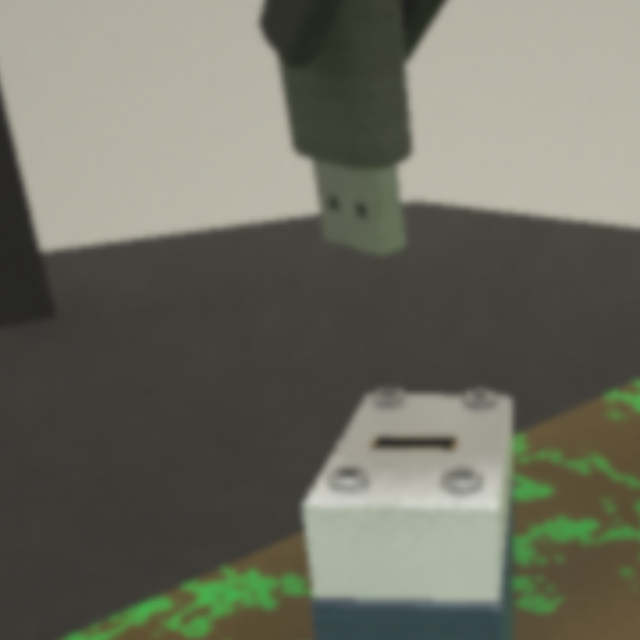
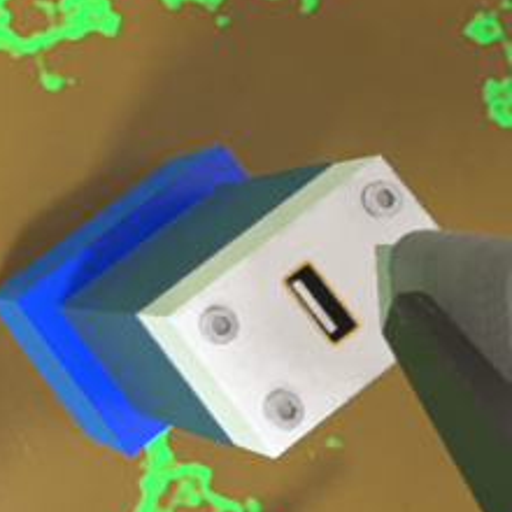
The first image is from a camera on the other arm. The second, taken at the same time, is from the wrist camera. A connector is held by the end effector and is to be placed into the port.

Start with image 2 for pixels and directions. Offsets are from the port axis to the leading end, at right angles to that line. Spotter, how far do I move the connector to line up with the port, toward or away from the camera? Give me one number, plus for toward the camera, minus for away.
-5 mm
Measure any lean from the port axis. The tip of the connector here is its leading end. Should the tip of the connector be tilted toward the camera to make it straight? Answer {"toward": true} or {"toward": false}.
{"toward": true}
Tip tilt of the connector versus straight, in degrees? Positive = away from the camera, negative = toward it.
+9°
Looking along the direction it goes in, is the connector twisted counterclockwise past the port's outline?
No.
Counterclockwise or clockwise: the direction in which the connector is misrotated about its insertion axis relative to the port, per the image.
clockwise
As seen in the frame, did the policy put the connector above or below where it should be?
Above
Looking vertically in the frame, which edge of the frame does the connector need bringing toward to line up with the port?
The bottom edge
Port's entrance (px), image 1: [415, 443]
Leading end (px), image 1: [364, 243]
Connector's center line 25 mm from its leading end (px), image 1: [339, 44]
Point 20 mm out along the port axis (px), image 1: [408, 319]
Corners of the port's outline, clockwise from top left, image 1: [378, 436], [456, 437], [452, 450], [372, 448]
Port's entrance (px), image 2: [321, 303]
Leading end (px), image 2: [394, 288]
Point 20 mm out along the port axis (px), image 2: [388, 305]
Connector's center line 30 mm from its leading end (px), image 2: [502, 315]
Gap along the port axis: 31 mm
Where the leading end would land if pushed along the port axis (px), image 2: [287, 286]
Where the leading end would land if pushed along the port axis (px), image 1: [379, 449]
